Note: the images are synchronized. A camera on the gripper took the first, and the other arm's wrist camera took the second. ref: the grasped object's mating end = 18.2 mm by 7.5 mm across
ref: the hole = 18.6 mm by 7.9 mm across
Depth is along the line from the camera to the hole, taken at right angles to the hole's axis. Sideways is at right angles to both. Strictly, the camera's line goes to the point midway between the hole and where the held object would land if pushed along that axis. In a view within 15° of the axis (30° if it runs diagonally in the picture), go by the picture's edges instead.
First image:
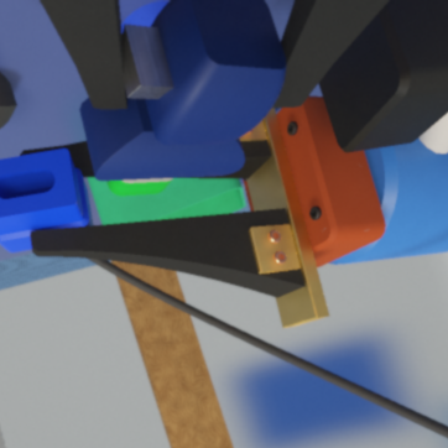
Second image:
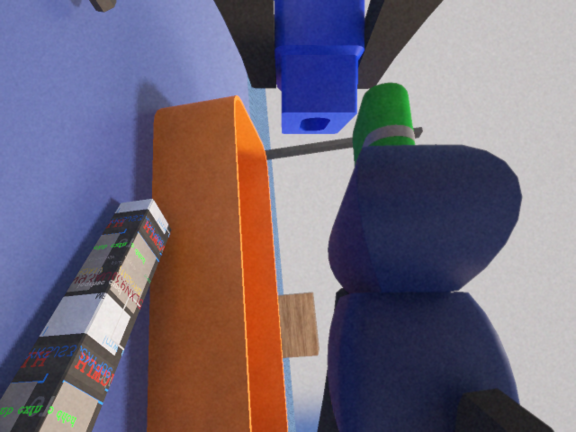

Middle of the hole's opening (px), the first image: (24, 183)
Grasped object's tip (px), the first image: (136, 183)
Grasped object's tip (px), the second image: (376, 114)
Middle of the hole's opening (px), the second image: (313, 124)
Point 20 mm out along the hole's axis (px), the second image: (313, 194)
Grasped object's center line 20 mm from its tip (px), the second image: (387, 218)
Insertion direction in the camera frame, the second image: [-0.01, -1.00, -0.08]
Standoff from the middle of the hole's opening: 4.8 mm
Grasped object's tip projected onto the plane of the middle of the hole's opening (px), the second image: (377, 88)
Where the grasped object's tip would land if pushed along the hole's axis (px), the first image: (136, 190)
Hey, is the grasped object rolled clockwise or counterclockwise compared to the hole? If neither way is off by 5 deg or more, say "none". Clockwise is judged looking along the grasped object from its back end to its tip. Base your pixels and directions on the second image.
none
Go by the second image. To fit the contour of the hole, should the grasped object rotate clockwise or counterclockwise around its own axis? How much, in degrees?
3 deg clockwise
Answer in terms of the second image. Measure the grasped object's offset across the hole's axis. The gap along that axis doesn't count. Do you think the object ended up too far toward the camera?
Yes
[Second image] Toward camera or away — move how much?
30.9 mm away from the camera.
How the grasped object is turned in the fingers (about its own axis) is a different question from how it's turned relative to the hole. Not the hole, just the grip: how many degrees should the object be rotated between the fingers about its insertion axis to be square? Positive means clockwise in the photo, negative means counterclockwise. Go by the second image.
14°
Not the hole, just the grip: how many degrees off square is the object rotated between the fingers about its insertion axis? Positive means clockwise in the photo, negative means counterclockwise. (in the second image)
-14°
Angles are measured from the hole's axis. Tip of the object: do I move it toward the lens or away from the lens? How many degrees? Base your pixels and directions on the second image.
Toward the lens, 21°
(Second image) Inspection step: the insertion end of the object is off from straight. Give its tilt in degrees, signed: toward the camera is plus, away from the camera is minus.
-21°
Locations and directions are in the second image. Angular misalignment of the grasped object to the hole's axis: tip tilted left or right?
Left
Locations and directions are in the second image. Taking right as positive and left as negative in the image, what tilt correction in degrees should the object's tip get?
3°
